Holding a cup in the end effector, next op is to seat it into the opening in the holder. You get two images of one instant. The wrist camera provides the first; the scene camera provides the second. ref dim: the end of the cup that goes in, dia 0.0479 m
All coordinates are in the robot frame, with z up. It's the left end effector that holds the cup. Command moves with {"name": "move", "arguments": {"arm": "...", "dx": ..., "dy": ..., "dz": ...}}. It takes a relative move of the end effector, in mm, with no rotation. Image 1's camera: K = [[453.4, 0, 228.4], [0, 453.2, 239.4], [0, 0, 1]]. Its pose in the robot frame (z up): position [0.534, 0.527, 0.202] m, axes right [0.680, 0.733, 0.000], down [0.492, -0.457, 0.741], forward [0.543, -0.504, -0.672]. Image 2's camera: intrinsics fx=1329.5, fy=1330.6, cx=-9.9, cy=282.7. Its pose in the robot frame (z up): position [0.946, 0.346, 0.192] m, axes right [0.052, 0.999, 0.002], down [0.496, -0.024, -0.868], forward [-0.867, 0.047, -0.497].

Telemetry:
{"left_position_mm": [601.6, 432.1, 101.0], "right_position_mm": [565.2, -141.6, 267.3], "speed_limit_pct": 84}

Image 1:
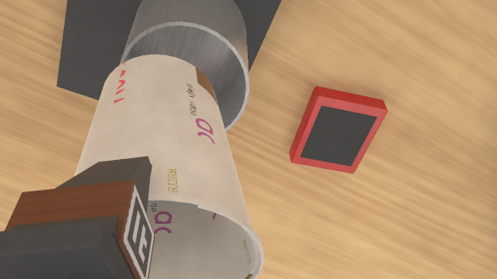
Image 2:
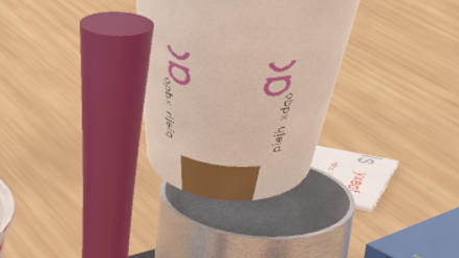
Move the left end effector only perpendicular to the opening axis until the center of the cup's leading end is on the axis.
{"name": "move", "arguments": {"arm": "left", "dx": 5.3, "dy": 8.2, "dz": 0.0}}
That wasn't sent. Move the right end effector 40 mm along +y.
{"name": "move", "arguments": {"arm": "right", "dx": 0.0, "dy": 40.0, "dz": 0.0}}
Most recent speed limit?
84%
